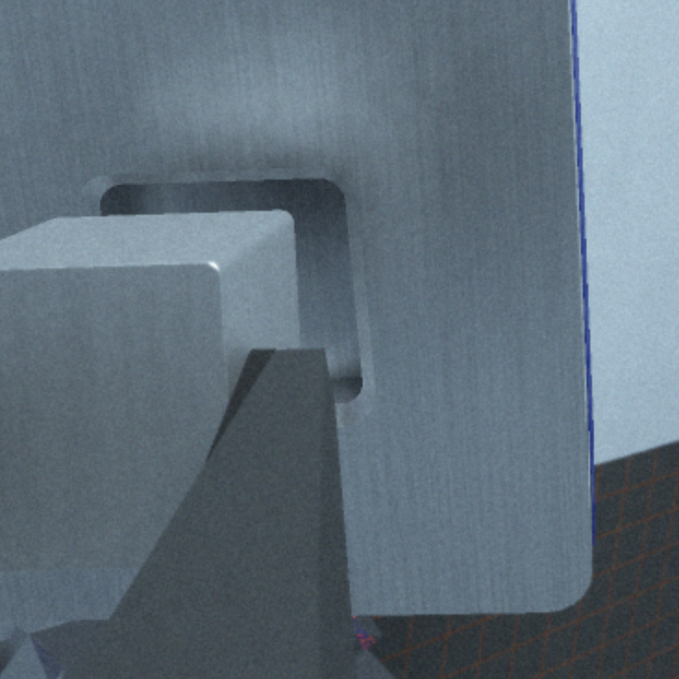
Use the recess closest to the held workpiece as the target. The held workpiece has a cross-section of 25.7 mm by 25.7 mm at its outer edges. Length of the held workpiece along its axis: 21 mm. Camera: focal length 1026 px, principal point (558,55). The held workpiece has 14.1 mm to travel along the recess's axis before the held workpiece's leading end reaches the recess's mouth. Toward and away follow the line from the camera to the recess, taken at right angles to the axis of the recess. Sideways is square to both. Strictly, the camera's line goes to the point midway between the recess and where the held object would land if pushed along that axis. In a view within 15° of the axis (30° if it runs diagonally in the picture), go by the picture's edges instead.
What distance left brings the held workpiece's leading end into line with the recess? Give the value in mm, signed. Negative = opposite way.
-2.2
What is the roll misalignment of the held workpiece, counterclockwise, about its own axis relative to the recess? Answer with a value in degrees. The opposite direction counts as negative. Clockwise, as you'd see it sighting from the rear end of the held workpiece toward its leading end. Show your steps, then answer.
Across its leading end, its midline runs from (169,213) to (183,459)
Matched to the recess, that would run from (169,213) to (183,459)
So it's rolled about 0°
Answer: 0
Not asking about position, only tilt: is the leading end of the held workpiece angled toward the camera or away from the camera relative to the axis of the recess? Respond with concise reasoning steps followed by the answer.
Leading end at (176,337)
20 mm back along its center line: (81,414)
If it were straight, that would be at (83,454)
The difference has a component of 28.5 px toward the camera
At about 10.35 px/mm, that's 28.5 / 10.35 = 2.8 mm
Its rear end leans asin(2.8 / 20) = 8° that way, so its leading end points away from the camera
Answer: Away
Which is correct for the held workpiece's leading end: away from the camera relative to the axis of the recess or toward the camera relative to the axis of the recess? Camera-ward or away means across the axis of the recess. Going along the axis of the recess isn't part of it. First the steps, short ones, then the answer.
Leading end at (176,337), recess at (227,304)
Gap along the axis ≈ 14.1 mm
Pushed straight in, it lands at (223,277)
Its miss has a component of 19.4 px toward the camera
Scale that way ≈ 7.76 px/mm
Offset = 19.4 / 7.76 = 2.5 mm
Answer: Toward
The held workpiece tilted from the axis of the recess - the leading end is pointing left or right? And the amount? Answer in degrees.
Right, 6 degrees
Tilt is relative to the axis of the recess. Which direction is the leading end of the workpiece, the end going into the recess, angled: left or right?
right
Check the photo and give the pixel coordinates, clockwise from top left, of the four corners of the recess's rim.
(88,191), (338,183), (361,412), (123,417)
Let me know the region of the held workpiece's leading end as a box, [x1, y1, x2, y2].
[45, 209, 306, 462]
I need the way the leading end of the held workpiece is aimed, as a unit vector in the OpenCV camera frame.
[0.03, -0.05, 1.00]
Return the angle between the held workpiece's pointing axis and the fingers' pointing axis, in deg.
24 degrees
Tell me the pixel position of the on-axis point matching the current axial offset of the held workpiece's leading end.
(181,366)
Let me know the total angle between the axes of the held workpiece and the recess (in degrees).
10 degrees
